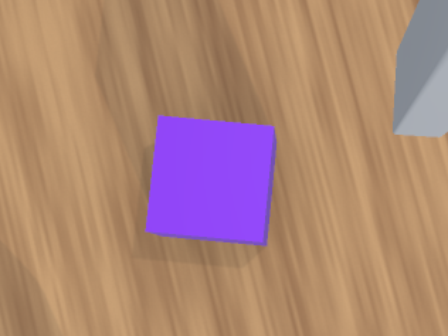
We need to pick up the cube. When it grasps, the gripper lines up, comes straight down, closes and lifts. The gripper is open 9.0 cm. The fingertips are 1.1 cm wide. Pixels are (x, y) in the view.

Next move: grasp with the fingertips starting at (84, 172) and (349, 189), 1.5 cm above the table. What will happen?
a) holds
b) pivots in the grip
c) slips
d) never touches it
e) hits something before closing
a
